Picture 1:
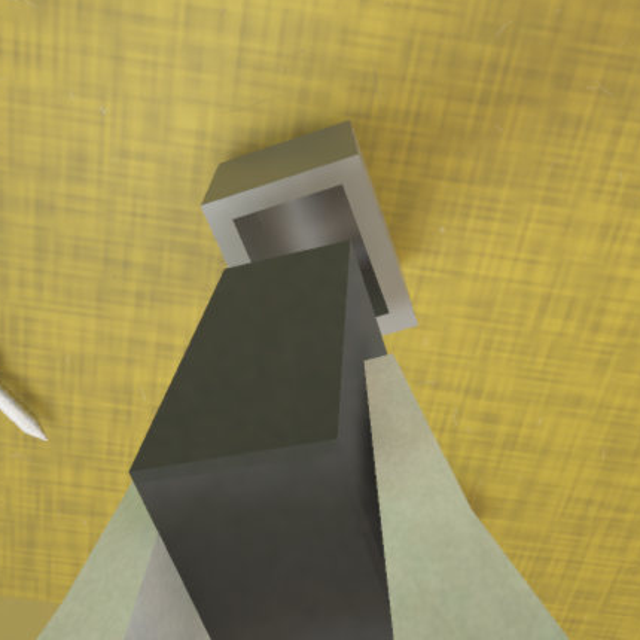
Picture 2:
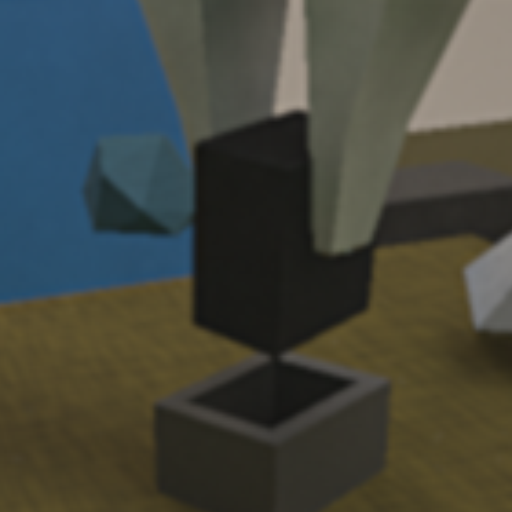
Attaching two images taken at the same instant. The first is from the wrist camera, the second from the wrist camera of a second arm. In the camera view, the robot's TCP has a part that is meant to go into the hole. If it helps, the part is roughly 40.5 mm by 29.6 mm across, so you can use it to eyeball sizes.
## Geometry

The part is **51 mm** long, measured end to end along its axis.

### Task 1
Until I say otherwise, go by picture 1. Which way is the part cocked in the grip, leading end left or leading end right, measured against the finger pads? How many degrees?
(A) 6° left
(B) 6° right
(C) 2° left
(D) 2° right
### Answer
B
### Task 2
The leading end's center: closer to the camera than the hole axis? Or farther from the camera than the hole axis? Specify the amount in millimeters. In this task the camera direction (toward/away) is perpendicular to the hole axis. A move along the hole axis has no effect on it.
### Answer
Farther, 2.3 mm
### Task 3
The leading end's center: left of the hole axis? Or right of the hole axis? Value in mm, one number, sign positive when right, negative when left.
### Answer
0.1
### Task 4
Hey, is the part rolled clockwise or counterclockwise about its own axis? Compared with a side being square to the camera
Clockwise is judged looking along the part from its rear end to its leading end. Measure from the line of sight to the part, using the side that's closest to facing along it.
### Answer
Counterclockwise
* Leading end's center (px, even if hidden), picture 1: (313, 328)
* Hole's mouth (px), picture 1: (313, 267)
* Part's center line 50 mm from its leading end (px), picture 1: (278, 566)
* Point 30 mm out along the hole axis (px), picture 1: (313, 348)
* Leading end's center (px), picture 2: (280, 319)
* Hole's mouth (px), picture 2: (273, 391)
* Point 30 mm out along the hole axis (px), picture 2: (274, 289)
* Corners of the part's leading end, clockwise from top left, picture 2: (196, 326), (285, 285), (363, 312), (275, 359)
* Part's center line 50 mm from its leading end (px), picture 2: (291, 140)
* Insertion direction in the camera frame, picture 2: [0.06, 0.90, 0.44]
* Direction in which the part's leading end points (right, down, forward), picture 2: [0.02, 0.85, 0.53]
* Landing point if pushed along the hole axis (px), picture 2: (279, 389)
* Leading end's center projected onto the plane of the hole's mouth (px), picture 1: (313, 274)
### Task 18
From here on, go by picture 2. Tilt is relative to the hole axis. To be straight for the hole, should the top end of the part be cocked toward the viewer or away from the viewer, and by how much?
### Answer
Away from the viewer, 6°
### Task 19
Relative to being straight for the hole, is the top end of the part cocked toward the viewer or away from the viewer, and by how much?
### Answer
Toward the viewer, 6°
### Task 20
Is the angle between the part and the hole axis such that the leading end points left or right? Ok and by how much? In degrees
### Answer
Left, 3°
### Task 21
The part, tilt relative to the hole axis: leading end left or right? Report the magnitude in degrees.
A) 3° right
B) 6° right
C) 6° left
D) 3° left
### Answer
D
